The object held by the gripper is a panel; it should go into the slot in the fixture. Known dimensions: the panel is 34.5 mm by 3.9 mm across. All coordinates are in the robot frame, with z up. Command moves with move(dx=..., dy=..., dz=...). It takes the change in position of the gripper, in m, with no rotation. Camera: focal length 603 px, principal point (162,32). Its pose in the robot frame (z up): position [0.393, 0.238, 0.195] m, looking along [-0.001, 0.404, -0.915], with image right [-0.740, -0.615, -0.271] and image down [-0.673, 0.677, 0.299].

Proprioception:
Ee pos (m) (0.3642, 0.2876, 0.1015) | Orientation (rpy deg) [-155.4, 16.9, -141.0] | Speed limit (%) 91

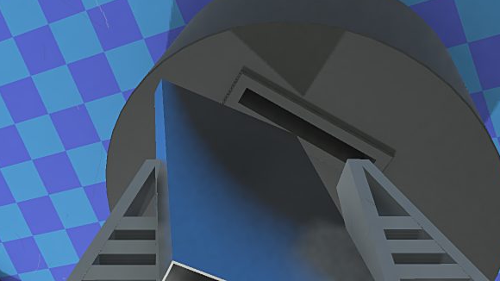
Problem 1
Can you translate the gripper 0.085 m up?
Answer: move(dx=0.0000, dy=0.0000, dz=0.0850)
